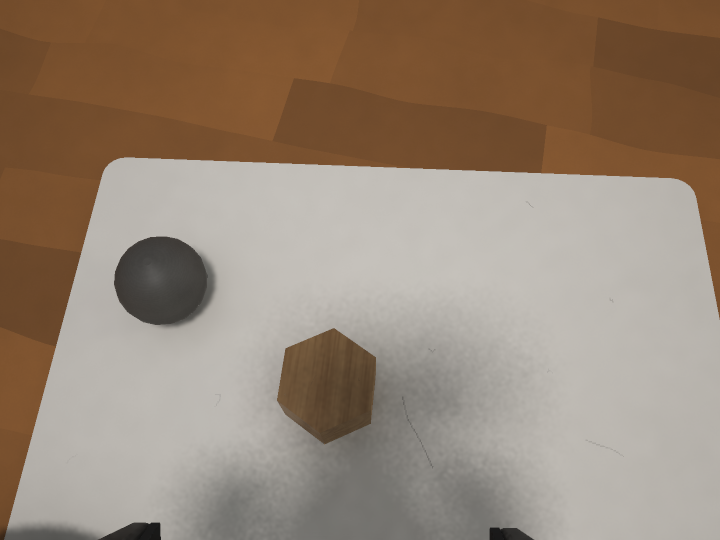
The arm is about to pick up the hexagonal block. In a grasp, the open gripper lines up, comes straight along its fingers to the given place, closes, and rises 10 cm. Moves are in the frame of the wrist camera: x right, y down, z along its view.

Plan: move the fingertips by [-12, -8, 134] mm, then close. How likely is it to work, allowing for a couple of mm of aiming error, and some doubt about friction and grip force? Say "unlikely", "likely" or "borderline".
likely

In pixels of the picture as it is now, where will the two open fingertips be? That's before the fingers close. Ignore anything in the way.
[232, 382] and [395, 384]

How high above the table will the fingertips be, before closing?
10 mm
